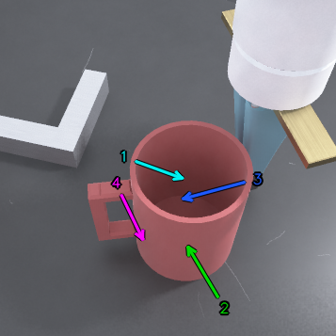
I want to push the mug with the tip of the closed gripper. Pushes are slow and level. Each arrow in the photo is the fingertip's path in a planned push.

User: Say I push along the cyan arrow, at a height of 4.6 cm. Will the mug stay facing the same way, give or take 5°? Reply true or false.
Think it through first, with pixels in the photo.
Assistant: The push goes from (136, 161) to (182, 178).
In the photo, it goes mostly right.
The center of mass is at (178, 211).
The push's line passes above the center of mass.
Pushing right, above the center of mass, turns it clockwise.
Answer: false
